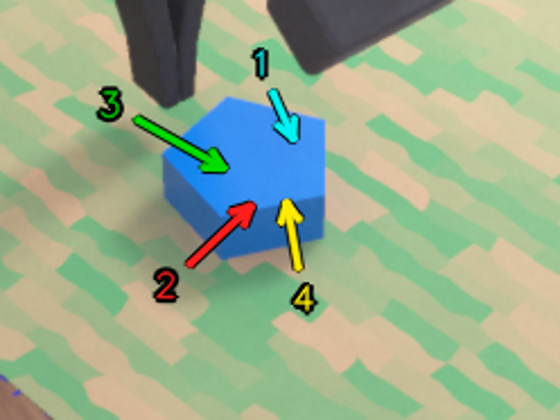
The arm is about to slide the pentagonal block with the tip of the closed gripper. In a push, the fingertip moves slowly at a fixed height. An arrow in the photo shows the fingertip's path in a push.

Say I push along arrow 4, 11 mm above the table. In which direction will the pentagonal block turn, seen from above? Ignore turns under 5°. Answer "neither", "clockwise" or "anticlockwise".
anticlockwise
